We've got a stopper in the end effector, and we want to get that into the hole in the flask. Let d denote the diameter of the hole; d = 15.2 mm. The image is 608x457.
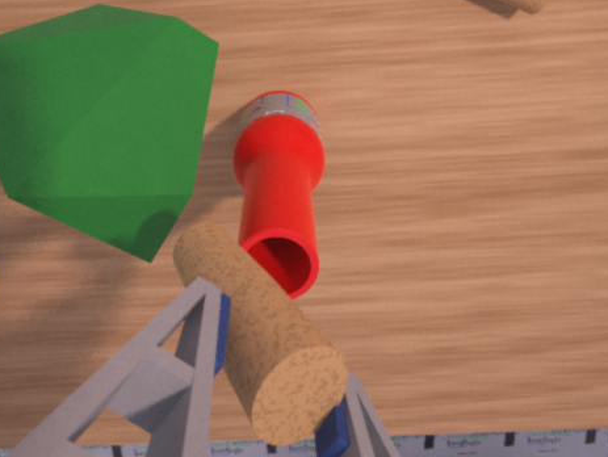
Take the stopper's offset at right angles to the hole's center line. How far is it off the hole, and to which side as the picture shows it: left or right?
16 mm to the left

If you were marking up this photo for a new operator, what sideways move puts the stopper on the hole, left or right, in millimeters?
Right, 16 mm

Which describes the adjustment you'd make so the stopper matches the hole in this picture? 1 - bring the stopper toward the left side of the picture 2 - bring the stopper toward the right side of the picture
2

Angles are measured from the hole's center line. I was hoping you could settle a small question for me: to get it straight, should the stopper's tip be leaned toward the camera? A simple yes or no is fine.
Yes

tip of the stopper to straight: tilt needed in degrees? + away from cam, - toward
-6°

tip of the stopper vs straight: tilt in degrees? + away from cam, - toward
+6°

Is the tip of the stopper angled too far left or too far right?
Too far left

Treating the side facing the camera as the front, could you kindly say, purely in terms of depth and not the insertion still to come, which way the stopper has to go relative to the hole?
Toward the back

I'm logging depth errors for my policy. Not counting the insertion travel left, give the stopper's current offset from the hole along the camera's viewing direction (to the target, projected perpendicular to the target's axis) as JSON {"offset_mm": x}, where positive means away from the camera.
{"offset_mm": -7}
